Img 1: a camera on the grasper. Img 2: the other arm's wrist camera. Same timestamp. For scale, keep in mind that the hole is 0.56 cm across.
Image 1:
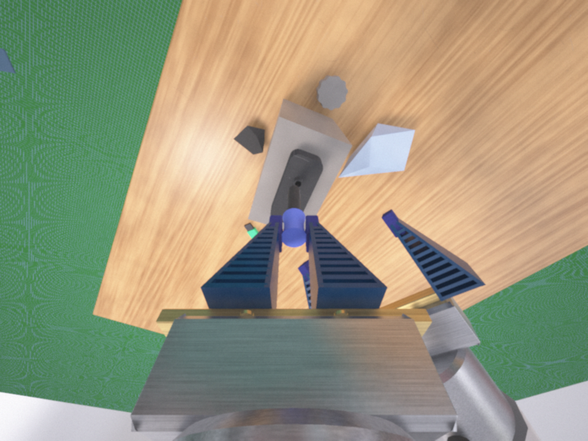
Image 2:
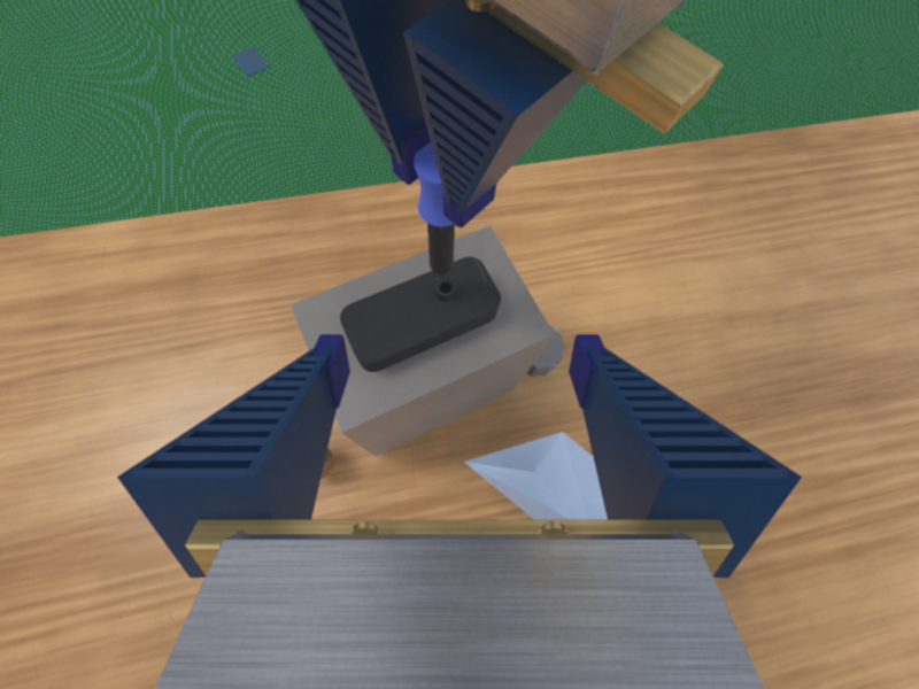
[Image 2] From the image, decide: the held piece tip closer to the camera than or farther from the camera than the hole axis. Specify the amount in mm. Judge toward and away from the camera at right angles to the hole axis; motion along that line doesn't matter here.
3.3 mm farther
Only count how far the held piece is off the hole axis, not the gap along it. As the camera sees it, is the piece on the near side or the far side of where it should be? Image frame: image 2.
the far side
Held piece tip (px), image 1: x=293, y=187
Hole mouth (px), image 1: x=298, y=184
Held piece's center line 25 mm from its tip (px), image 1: x=293, y=203
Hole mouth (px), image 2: x=445, y=287
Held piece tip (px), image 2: x=441, y=270
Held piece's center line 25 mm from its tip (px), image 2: x=441, y=237
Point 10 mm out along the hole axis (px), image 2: x=445, y=276
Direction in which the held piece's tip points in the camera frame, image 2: [-0.04, 0.33, 0.94]
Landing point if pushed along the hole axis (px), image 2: x=441, y=280
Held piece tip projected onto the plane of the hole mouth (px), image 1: x=293, y=182
